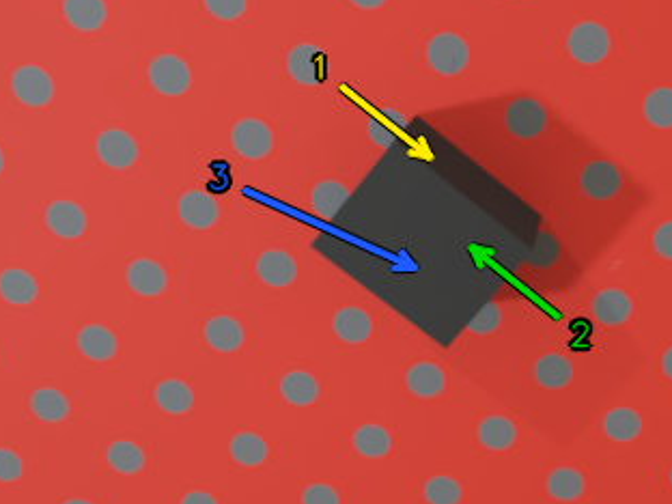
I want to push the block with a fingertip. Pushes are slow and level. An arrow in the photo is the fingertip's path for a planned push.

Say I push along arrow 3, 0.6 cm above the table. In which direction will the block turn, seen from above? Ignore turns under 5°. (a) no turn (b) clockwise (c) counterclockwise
c
